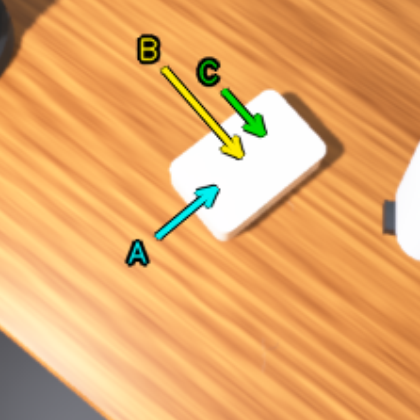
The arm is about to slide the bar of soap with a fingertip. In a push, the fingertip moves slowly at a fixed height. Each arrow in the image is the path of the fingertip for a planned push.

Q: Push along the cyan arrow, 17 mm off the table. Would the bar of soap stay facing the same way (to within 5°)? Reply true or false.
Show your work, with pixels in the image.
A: The push goes from [158, 235] to [214, 189].
In the image, it goes mostly right.
The center of mass is at [247, 165].
The push's line passes through the center of mass.
Pushing right, through the center of mass, slides it with almost no turn.
Answer: true
